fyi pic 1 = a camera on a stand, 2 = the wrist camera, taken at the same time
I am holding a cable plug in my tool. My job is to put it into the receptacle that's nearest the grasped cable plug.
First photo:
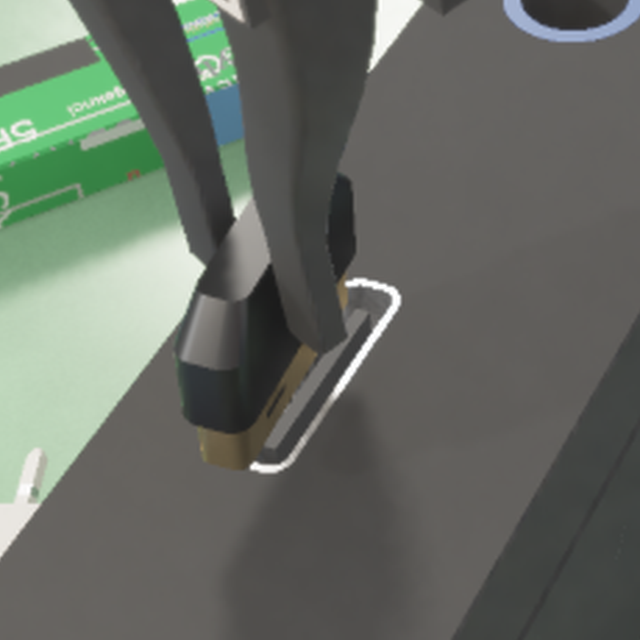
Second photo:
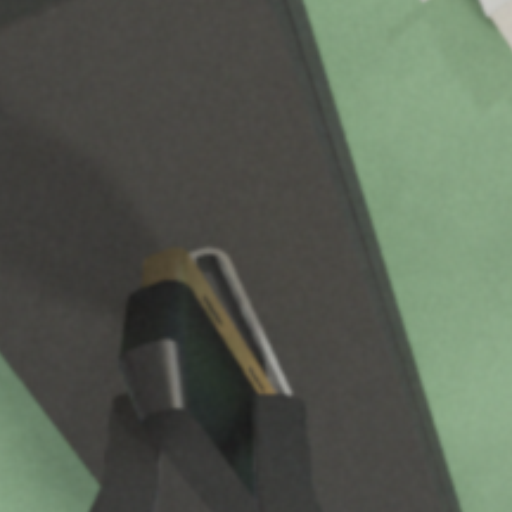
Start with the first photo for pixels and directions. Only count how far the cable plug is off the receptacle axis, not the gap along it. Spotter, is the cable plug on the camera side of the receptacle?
Yes
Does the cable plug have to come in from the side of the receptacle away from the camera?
No
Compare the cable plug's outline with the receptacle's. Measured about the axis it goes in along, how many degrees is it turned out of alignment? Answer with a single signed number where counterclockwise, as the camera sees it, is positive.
+4 degrees
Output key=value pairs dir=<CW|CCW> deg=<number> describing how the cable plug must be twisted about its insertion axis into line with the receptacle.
dir=CW deg=4
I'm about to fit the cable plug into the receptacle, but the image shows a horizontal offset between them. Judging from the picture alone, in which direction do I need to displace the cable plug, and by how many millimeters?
Right, 5 mm.
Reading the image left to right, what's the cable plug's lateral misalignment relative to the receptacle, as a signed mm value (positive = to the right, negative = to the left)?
-5 mm
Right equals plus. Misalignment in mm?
-5 mm
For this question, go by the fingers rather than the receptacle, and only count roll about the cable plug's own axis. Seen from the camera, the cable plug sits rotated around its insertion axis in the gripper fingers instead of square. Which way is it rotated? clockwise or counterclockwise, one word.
counterclockwise
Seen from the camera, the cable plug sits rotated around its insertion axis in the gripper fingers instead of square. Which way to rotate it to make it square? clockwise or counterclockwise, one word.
clockwise
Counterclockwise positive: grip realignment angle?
-27°
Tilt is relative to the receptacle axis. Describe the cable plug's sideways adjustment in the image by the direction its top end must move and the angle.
Left, 4°
